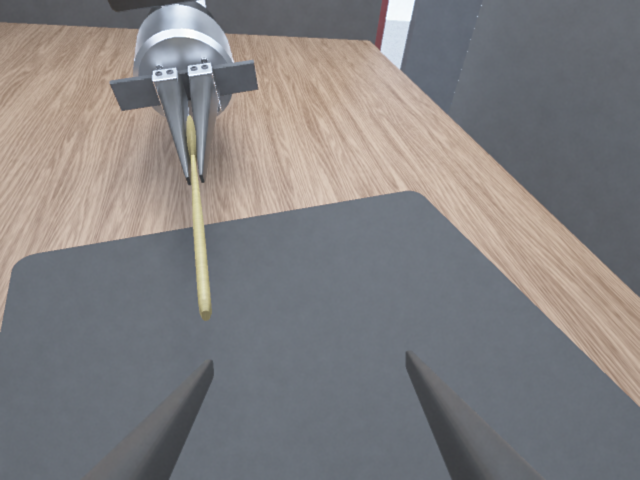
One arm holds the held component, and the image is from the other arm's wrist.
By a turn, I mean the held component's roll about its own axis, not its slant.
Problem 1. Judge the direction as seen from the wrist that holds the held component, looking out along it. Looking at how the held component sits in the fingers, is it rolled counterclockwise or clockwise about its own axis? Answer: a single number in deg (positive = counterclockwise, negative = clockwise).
9

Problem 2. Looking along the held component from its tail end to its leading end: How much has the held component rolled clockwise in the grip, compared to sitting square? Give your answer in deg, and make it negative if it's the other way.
-9
